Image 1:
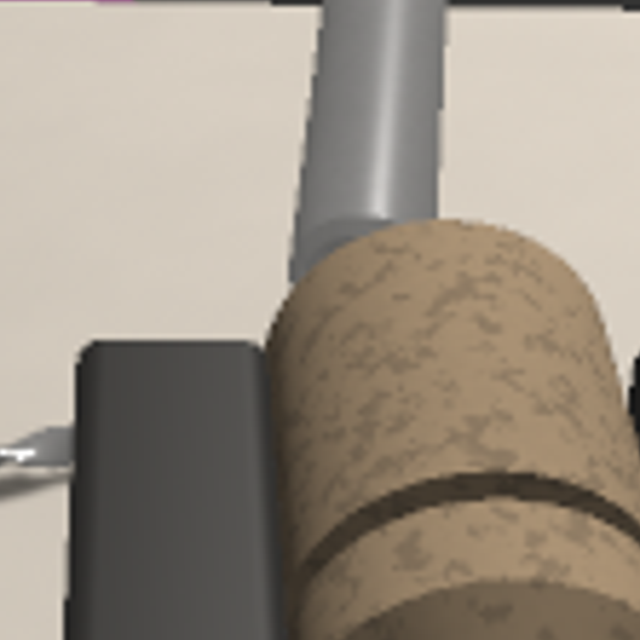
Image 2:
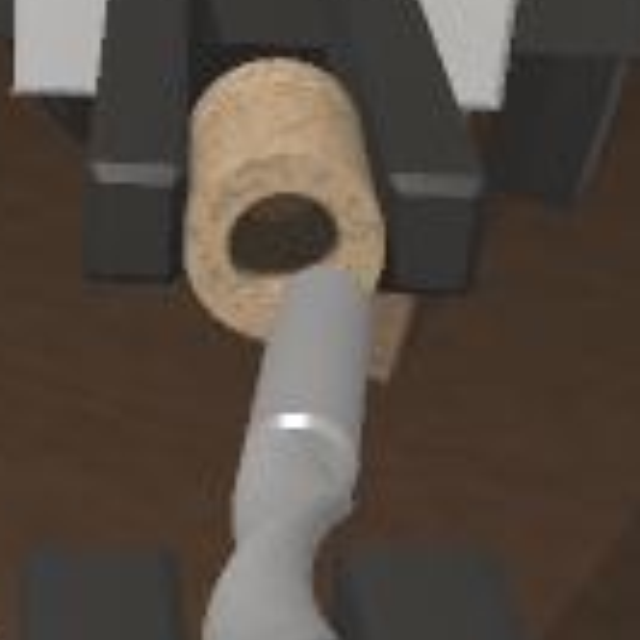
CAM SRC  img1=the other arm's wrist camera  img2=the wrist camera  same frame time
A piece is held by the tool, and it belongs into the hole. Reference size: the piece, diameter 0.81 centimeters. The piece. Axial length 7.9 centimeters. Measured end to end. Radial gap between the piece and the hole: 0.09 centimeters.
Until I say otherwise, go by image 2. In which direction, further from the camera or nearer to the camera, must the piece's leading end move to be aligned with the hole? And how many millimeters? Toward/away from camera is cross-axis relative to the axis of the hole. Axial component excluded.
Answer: Nearer, 1.8 mm
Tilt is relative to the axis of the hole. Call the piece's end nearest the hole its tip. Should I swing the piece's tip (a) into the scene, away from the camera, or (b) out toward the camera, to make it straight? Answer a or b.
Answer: b
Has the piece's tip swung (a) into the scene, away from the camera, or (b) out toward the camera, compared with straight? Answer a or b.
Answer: a
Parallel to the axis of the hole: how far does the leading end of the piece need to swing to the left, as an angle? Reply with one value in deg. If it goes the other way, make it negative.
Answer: 6
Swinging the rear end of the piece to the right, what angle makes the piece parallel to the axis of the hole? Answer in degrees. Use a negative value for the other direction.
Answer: 6
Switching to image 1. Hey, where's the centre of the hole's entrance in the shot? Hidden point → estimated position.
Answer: (434, 368)
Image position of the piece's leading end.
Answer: (360, 283)
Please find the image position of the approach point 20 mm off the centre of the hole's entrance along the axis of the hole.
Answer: (401, 175)
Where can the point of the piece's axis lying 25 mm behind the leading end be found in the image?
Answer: (380, 49)
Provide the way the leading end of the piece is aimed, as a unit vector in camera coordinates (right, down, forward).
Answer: [-0.12, 0.63, -0.77]
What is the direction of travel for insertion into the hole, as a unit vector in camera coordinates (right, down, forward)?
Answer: [-0.01, 0.57, -0.82]
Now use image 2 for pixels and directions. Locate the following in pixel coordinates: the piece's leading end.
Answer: (324, 307)
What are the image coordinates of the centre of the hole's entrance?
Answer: (284, 249)
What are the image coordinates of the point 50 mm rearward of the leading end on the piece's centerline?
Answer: (284, 560)
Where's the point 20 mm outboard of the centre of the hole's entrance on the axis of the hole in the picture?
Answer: (295, 342)
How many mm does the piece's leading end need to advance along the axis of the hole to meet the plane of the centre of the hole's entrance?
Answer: 10.0 mm
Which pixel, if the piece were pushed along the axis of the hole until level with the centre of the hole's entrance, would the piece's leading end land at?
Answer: (317, 262)
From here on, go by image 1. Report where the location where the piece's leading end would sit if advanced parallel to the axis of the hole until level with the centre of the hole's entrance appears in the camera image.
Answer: (373, 386)
